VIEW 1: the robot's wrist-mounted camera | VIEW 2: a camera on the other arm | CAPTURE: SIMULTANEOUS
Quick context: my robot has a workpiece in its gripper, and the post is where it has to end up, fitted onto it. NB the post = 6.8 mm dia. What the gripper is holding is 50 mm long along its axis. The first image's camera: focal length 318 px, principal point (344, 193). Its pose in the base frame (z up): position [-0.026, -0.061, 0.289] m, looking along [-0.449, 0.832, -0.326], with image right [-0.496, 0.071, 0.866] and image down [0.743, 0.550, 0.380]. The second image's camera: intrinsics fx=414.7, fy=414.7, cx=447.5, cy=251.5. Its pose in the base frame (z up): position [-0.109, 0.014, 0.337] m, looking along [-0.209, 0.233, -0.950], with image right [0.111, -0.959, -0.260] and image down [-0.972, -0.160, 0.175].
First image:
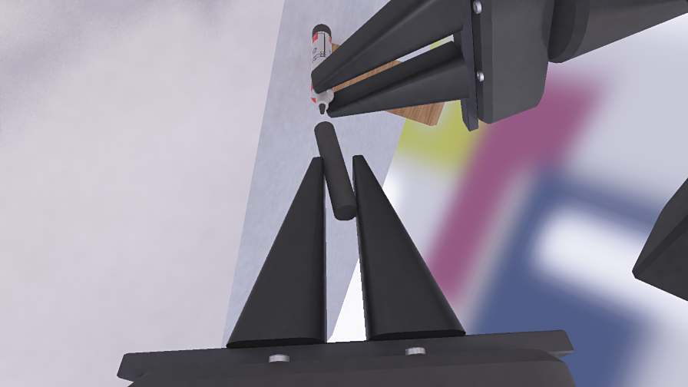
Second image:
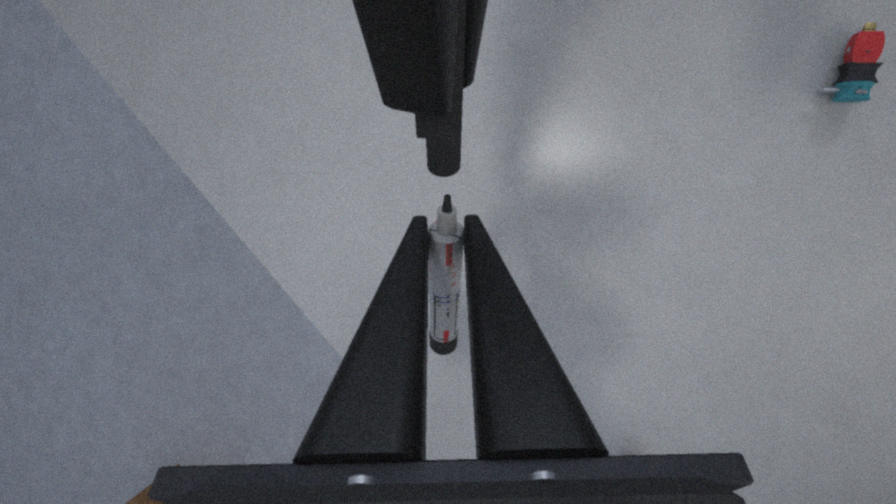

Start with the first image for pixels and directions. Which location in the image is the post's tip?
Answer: (322, 112)
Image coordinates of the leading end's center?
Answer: (324, 129)
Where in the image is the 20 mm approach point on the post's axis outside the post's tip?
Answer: (322, 141)
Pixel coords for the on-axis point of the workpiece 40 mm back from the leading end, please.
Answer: (341, 193)
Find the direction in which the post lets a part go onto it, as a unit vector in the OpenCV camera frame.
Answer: [-0.05, -0.79, 0.61]
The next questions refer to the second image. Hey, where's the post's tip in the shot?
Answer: (447, 196)
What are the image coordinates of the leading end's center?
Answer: (443, 166)
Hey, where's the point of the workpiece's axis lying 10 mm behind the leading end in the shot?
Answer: (443, 137)
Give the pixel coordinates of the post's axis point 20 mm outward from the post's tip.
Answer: (449, 136)
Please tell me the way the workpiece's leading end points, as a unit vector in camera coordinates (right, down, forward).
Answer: [0.00, 0.58, 0.81]
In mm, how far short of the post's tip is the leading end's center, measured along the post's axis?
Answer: 11 mm
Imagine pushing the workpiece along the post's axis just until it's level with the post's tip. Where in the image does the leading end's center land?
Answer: (443, 196)
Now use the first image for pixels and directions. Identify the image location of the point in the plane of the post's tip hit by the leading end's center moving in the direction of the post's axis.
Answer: (323, 114)
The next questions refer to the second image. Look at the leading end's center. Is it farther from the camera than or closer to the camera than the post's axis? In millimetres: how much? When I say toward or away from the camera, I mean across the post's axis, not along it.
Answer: 0 mm
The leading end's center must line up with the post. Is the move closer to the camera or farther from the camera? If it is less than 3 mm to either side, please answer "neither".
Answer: neither
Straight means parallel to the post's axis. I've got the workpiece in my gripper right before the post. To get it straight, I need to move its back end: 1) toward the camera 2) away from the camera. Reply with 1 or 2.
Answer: 2
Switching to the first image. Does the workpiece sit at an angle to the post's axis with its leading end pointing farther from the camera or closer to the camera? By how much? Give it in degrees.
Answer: Farther, 3°
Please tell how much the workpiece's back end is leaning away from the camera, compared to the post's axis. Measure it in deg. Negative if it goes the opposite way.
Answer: -3
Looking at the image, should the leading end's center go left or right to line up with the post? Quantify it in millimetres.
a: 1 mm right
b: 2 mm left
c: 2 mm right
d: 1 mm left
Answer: d
